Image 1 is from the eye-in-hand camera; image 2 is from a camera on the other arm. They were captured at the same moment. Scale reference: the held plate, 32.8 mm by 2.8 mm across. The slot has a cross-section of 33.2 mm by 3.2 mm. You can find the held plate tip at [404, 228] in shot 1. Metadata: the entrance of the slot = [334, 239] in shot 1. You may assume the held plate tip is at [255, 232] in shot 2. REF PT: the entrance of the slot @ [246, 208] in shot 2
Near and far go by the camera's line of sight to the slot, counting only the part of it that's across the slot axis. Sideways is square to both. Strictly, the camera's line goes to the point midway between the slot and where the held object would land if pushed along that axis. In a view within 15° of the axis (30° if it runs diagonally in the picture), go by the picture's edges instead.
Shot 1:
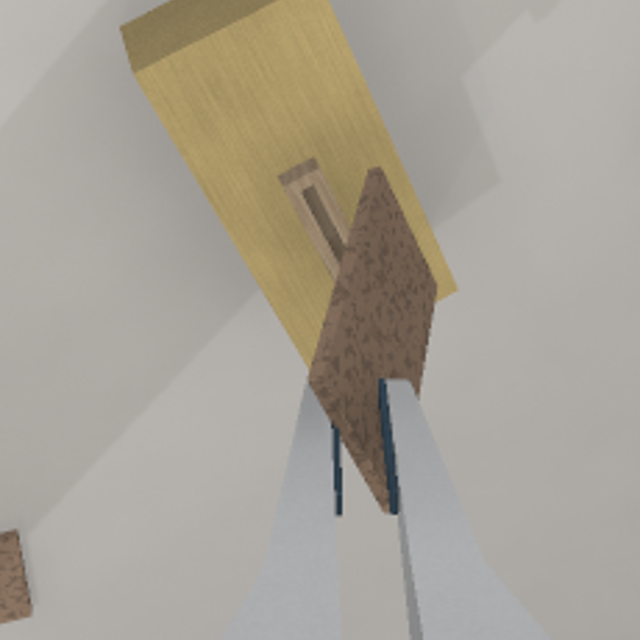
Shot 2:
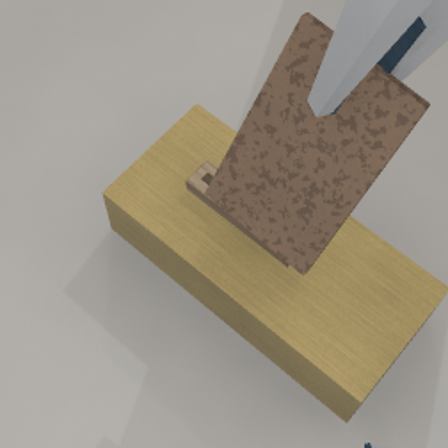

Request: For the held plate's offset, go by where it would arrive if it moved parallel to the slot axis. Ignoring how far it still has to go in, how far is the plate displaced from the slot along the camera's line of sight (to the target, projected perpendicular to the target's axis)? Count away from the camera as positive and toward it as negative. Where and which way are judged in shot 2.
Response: -19.3 mm
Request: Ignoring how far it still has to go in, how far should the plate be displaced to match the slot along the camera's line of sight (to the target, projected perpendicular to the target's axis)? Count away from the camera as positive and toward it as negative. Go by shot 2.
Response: +19.3 mm
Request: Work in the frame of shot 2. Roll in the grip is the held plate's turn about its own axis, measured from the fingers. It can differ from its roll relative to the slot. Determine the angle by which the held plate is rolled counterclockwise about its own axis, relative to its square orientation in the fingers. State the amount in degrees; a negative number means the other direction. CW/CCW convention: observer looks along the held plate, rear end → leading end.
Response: 23.6
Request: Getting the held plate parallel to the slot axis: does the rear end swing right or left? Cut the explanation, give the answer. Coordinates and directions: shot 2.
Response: left
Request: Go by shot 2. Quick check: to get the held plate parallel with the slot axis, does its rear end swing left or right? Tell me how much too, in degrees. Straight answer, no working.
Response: 20.1 degrees left
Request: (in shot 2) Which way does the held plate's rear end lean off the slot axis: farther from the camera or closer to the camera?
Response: farther
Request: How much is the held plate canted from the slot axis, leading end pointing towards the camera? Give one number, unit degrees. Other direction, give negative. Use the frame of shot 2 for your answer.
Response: 21.2
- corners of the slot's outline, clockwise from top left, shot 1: [300, 191], [313, 184], [364, 284], [353, 291]
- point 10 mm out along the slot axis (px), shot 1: [346, 265]
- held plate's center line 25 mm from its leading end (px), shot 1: [384, 315]
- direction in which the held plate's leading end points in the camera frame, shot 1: [0.18, -0.52, 0.83]
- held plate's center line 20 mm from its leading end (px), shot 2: [290, 177]
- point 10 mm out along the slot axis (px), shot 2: [248, 191]
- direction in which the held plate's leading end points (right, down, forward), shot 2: [-0.39, 0.67, 0.64]
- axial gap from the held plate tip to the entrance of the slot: 24.3 mm
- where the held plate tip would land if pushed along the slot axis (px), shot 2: [251, 269]
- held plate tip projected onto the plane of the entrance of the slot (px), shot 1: [367, 169]
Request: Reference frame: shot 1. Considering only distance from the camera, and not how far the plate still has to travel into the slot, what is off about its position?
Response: It is too close to the camera
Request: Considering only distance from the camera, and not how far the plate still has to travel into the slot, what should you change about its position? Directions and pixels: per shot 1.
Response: Move it farther from the camera
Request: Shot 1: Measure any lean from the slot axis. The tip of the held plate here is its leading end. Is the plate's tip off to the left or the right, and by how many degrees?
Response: The right, 28.1°
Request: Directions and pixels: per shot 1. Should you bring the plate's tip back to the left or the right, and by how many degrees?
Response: The left, 28.1°
